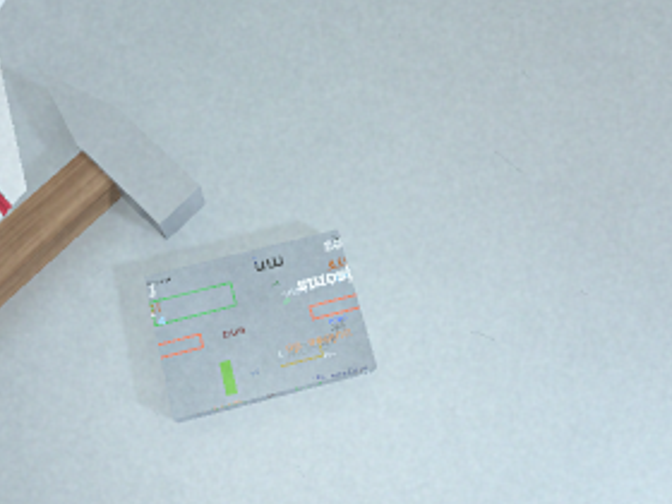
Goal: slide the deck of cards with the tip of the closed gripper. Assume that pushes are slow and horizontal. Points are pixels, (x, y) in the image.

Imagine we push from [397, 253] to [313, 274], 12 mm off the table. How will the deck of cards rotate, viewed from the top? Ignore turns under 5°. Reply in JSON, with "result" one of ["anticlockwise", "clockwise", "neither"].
{"result": "anticlockwise"}
